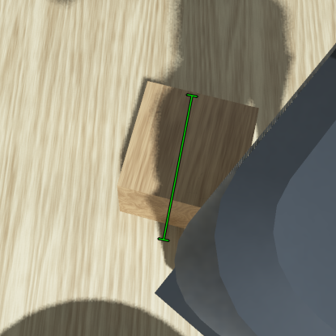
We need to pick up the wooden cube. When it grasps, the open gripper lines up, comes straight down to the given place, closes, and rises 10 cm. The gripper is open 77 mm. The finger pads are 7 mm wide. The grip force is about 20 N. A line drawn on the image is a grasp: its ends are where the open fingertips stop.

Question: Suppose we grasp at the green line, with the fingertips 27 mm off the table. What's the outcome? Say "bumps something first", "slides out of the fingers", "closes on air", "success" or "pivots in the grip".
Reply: success
